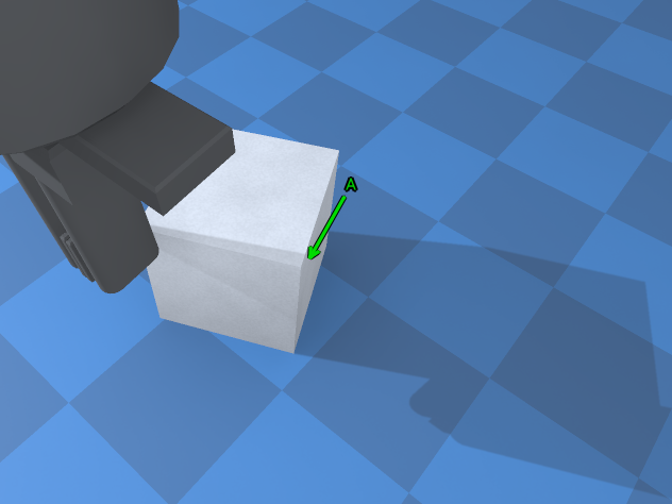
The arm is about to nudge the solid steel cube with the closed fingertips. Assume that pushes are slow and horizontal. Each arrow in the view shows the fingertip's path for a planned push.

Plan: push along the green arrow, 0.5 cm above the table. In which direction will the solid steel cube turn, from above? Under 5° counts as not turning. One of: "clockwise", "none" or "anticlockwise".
clockwise
